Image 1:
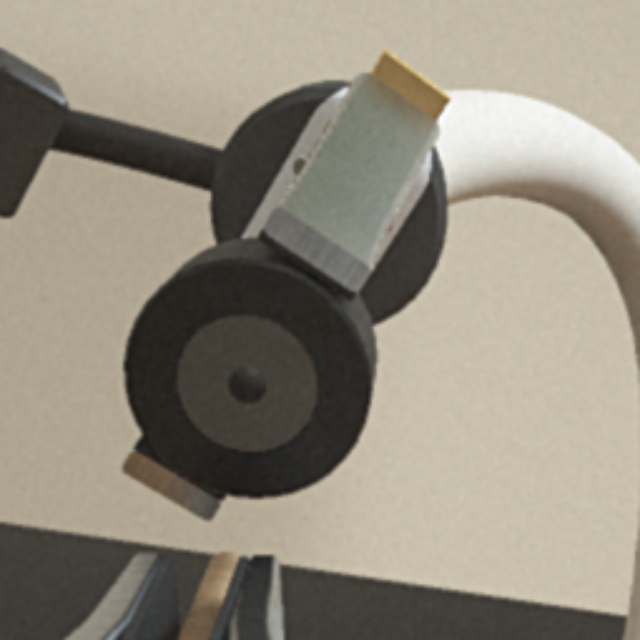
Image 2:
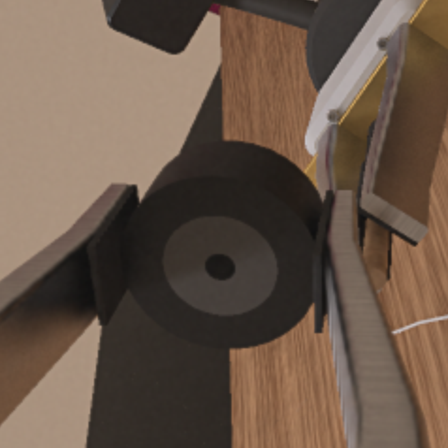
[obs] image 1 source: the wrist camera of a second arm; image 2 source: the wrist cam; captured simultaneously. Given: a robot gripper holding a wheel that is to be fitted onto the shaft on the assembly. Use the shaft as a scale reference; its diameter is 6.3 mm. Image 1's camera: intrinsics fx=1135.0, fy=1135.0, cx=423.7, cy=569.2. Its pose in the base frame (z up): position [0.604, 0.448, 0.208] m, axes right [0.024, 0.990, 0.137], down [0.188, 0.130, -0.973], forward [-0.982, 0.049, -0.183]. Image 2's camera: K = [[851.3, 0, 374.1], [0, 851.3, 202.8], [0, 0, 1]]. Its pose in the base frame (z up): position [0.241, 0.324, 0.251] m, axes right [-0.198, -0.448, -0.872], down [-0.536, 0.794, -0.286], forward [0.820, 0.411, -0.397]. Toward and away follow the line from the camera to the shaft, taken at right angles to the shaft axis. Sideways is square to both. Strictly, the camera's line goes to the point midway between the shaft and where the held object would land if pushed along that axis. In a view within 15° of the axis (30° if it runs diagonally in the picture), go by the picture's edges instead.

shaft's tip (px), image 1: [227, 567]
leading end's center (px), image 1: [247, 385]
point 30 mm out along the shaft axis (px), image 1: [251, 504]
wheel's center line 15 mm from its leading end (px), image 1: [259, 361]
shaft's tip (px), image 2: [373, 279]
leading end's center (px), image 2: [237, 223]
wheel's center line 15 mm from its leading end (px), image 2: [224, 255]
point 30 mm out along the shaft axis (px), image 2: [367, 355]
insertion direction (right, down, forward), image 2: [0.04, -0.44, 0.90]
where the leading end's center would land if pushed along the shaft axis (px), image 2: [237, 223]
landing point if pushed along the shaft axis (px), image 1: [247, 385]
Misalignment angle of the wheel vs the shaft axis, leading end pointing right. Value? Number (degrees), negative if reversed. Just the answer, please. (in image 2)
0
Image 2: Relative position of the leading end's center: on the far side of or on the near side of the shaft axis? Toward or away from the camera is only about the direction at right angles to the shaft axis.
near side
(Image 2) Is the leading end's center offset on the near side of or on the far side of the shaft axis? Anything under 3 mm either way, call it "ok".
near side
